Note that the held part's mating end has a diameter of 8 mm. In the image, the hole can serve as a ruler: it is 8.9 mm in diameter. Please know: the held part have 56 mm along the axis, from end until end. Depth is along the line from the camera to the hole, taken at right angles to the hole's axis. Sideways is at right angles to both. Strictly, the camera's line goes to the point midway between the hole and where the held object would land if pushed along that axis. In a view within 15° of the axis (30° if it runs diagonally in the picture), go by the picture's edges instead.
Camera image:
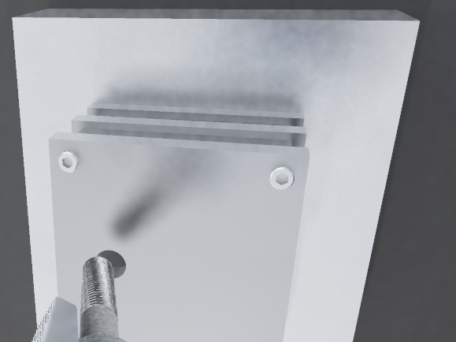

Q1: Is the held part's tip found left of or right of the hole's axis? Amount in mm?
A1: left, 2.2 mm

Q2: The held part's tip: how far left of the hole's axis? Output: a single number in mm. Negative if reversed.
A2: 2.2

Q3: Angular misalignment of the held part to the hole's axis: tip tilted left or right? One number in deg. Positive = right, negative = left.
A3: -11

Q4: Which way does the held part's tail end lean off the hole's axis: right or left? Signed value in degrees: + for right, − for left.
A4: 11

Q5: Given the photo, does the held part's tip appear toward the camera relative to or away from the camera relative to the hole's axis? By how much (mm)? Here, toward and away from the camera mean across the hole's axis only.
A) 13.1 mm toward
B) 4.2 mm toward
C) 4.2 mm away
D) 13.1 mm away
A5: B

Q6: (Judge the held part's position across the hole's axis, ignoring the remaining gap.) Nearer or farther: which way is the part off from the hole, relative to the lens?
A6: Nearer

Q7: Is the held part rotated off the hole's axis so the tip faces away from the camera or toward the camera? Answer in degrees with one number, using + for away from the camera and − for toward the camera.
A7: 15

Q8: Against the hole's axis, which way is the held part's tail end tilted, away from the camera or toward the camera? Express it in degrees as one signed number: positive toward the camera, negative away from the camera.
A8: 15

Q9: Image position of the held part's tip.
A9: [97, 270]

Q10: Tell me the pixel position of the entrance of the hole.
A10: [110, 264]

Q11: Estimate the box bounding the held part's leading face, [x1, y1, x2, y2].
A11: [82, 256, 112, 284]

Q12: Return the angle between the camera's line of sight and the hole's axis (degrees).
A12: 33 deg

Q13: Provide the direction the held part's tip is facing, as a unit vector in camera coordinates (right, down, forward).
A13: [-0.02, -0.30, 0.96]

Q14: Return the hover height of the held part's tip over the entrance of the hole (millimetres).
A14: 11.9 mm

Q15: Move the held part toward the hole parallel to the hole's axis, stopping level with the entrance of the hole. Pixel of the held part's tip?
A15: [109, 249]

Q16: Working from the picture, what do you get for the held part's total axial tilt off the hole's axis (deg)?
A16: 19 deg
